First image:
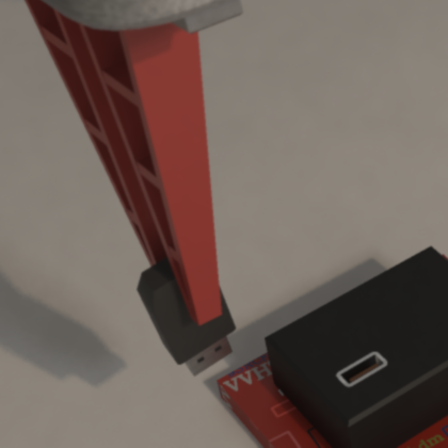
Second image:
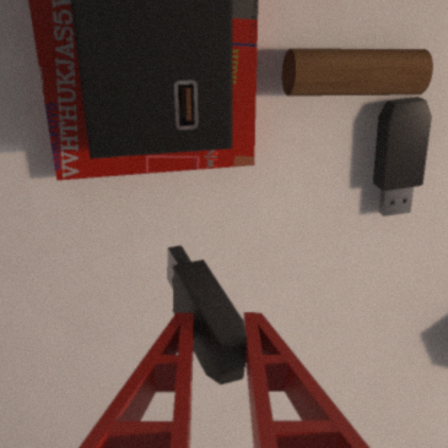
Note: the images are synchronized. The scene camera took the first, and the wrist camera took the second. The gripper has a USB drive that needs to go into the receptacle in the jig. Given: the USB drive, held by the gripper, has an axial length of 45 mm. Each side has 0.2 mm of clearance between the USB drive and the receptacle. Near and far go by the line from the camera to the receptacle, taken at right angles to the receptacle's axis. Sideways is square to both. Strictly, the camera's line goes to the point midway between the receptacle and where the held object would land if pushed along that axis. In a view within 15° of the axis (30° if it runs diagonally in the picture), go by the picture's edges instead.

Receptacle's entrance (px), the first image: (362, 369)
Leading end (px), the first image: (209, 358)
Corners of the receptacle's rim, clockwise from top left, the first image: (339, 374), (374, 354), (384, 363), (348, 384)
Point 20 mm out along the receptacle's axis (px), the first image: (354, 320)
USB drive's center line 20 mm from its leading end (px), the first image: (193, 320)
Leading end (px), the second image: (174, 262)
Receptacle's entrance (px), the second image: (186, 105)
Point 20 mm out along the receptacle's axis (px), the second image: (197, 121)
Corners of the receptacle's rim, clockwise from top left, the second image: (177, 84), (193, 83), (194, 125), (179, 126)
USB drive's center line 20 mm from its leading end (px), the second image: (197, 302)
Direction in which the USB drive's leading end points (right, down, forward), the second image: [-0.36, -0.60, 0.72]
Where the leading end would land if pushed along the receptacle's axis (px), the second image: (164, 229)
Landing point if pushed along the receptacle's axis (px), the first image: (225, 420)

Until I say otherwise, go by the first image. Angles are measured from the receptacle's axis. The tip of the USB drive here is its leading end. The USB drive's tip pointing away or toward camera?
away

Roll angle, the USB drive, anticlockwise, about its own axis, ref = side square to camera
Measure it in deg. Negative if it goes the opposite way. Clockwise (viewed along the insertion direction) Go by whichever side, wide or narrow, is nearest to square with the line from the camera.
+10

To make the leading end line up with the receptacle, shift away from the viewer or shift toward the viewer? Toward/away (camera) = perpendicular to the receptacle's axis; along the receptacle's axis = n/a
Away

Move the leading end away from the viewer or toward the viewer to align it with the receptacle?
Away

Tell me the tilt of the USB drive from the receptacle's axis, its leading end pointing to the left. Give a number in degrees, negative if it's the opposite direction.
-4

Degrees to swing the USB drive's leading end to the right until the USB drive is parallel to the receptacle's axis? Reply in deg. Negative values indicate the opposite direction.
-4

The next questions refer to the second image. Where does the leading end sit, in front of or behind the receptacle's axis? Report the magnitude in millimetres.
34.8 mm behind

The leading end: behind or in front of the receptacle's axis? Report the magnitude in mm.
34.8 mm behind
